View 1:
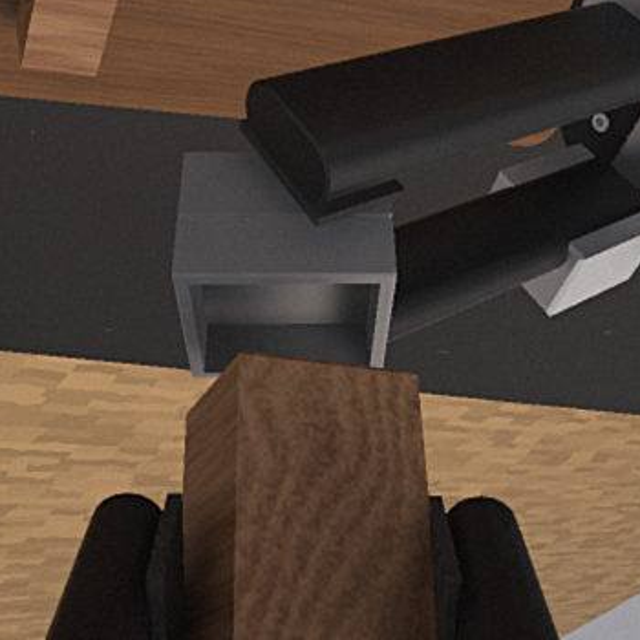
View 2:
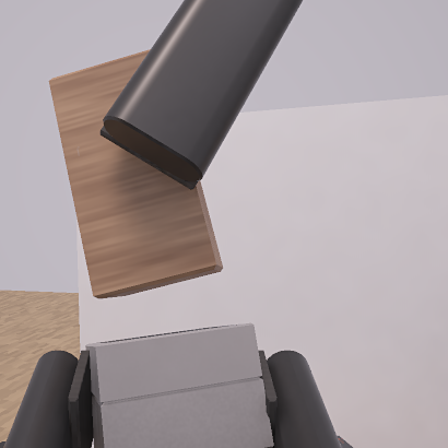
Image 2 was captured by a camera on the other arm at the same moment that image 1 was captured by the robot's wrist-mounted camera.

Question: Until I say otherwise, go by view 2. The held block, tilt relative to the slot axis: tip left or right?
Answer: right
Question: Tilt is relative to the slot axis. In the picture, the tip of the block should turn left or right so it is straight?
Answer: left
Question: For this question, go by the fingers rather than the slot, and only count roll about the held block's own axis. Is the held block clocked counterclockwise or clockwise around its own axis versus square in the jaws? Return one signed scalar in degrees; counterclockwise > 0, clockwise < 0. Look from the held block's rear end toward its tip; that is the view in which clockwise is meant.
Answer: -21
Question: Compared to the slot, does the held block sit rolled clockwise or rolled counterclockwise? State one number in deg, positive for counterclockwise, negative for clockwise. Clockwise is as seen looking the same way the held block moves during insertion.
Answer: -21
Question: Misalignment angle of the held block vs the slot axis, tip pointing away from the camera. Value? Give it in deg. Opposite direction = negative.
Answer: 2
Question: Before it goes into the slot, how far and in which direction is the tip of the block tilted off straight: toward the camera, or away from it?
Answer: 2° away from the camera
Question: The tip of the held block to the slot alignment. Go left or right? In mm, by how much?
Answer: left, 2.1 mm
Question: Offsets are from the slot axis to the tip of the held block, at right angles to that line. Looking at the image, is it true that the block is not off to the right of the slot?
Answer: No
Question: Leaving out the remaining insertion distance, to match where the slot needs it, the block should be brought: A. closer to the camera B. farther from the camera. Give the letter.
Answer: B
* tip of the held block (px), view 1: (296, 390)
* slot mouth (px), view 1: (285, 331)
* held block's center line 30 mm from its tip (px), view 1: (300, 612)
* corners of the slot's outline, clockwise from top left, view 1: (188, 284), (380, 283), (369, 372), (203, 372)
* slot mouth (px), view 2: (161, 334)
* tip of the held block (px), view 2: (165, 284)
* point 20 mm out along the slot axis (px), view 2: (151, 246)
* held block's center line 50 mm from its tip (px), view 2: (118, 85)
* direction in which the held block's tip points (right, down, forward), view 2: [0.24, 0.95, -0.22]
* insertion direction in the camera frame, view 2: [0.13, 0.95, -0.27]
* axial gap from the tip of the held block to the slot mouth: 10.9 mm
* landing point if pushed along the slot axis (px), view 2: (171, 333)
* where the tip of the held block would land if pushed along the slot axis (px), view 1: (296, 325)
